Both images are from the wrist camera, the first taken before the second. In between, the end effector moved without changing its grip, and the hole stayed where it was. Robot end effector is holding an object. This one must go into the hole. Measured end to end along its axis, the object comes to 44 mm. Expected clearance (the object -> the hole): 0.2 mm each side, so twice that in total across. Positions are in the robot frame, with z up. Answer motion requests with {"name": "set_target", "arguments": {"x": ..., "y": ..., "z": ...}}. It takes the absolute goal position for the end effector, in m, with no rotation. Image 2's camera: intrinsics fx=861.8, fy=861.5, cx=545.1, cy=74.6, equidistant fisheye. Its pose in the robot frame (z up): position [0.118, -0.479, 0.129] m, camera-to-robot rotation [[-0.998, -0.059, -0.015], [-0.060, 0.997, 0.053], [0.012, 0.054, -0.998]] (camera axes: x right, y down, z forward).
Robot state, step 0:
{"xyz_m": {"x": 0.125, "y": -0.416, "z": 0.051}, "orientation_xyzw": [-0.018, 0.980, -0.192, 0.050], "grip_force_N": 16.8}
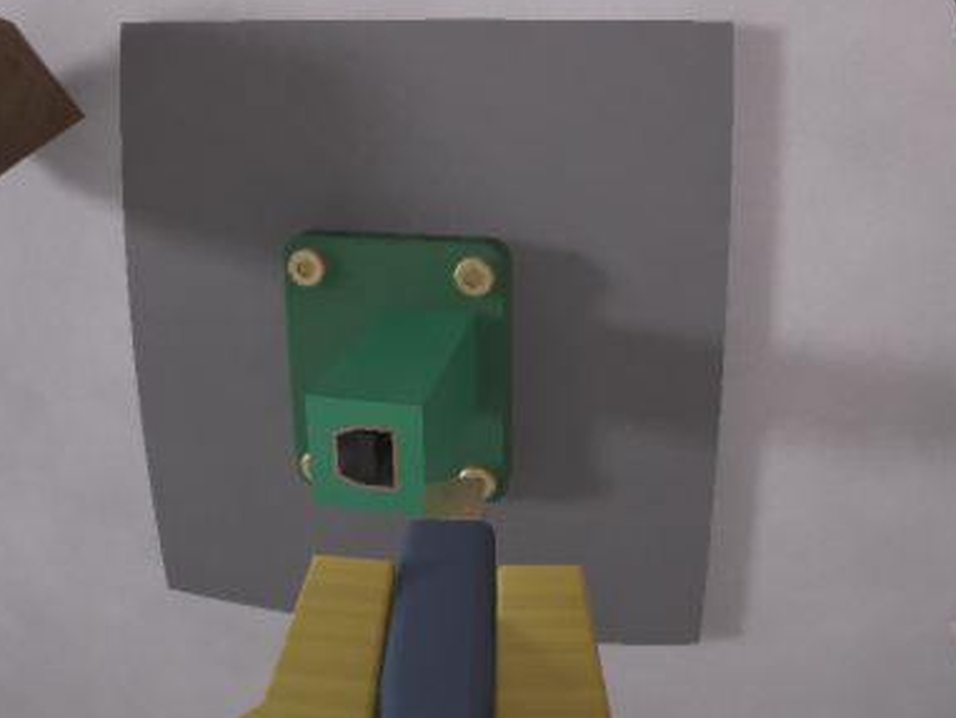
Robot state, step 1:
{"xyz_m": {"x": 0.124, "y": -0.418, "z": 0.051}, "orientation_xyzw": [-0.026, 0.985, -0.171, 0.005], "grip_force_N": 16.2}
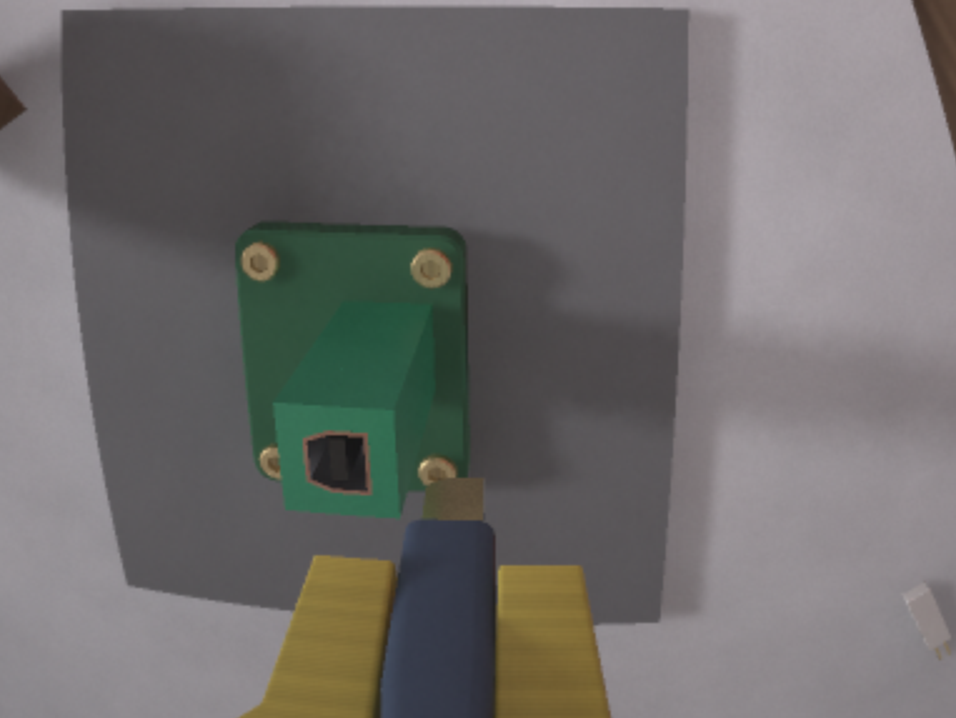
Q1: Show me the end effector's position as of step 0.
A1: {"x": 0.125, "y": -0.416, "z": 0.051}

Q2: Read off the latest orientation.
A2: [-0.026, 0.985, -0.171, 0.005]

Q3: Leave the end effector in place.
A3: {"name": "set_target", "arguments": {"x": 0.124, "y": -0.418, "z": 0.051}}

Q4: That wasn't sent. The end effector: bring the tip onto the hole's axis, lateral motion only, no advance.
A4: {"name": "set_target", "arguments": {"x": 0.140, "y": -0.421, "z": 0.051}}
